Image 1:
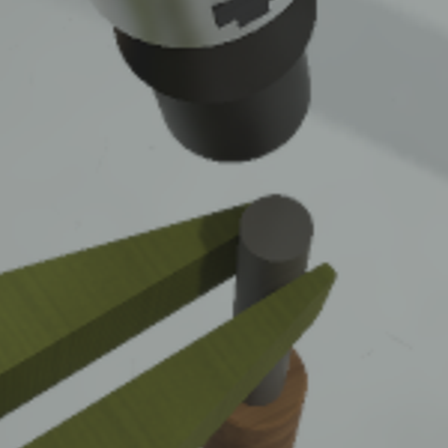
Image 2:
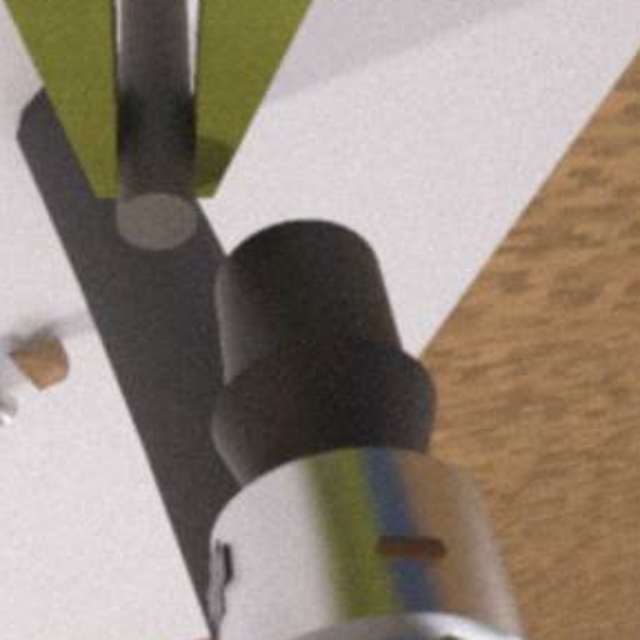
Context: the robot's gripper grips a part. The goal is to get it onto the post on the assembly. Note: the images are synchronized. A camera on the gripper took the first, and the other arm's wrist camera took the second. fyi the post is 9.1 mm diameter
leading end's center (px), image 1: [235, 94]
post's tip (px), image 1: [276, 227]
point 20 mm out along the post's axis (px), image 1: [287, 150]
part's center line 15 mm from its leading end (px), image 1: [220, 36]
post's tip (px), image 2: [156, 222]
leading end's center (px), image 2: [297, 283]
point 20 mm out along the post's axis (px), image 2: [158, 364]
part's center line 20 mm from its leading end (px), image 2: [322, 410]
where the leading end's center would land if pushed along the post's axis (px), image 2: [294, 254]
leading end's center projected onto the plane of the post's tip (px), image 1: [234, 112]
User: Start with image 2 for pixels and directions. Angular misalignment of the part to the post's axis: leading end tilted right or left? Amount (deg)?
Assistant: left, 3 degrees
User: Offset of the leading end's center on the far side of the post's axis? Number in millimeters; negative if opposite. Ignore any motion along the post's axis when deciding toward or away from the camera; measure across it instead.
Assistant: 7.0
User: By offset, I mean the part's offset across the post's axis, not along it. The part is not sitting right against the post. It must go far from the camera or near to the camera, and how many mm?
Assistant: Near to the camera, by 7.0 mm.
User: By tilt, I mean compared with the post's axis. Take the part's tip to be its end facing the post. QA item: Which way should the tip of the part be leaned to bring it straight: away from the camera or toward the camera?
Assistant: The tip should be leaned 9° toward the camera.
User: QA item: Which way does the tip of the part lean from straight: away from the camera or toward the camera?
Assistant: The tip leans 9° away from the camera.
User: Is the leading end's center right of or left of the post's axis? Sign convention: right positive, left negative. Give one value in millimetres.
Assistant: 15.5
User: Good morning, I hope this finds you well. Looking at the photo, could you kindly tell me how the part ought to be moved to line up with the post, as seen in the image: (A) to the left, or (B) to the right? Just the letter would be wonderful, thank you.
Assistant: A
